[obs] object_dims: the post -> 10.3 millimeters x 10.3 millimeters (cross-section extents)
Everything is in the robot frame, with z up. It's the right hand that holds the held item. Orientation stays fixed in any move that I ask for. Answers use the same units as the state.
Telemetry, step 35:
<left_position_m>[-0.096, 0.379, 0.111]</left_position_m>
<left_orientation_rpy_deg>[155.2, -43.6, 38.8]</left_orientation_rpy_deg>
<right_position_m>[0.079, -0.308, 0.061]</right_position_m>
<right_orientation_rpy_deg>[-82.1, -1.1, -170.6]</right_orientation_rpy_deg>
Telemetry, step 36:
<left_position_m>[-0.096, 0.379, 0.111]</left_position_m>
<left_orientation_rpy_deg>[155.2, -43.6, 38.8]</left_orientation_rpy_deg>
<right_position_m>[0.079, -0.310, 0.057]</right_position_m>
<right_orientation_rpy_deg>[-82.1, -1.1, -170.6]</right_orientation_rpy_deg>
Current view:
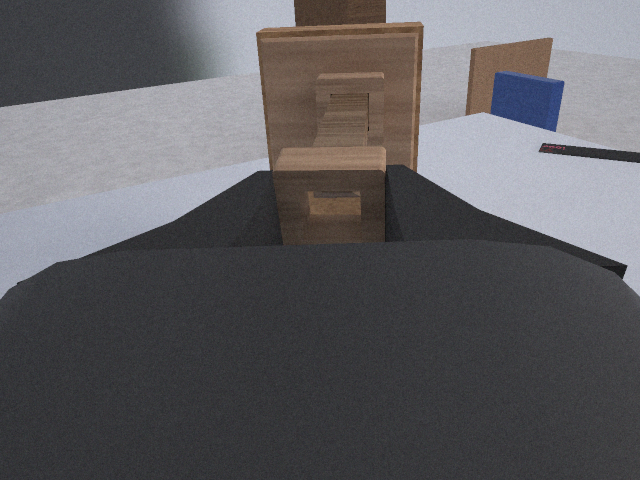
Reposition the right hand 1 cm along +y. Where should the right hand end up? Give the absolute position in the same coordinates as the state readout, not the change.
[0.079, -0.300, 0.057]
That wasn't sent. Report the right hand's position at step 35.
[0.079, -0.308, 0.061]
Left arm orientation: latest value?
[155.2, -43.6, 38.8]
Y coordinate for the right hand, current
-0.310
